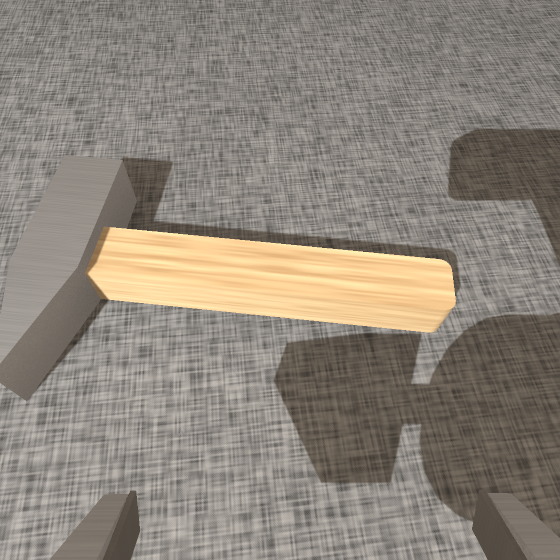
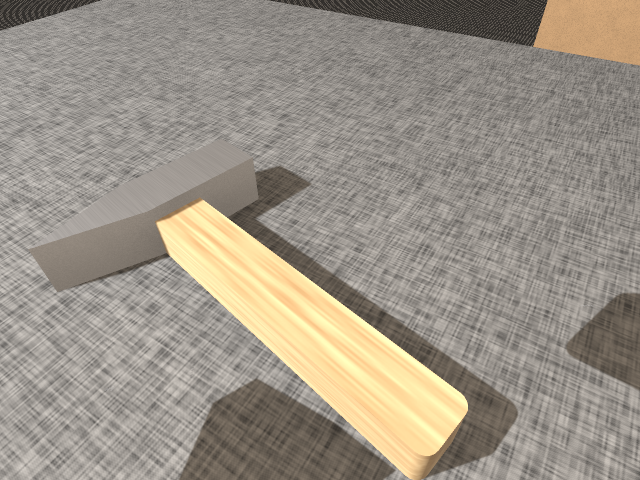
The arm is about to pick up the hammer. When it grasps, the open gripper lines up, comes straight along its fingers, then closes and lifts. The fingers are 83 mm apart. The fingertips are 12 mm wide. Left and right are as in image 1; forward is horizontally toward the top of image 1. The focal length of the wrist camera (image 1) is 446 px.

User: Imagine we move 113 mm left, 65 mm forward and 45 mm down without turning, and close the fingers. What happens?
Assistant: It swings in the fingers, since they grip too far from its center of mass.

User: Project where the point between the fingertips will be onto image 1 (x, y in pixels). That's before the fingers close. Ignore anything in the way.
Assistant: (14, 340)

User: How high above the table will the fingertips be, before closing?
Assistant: 26 mm
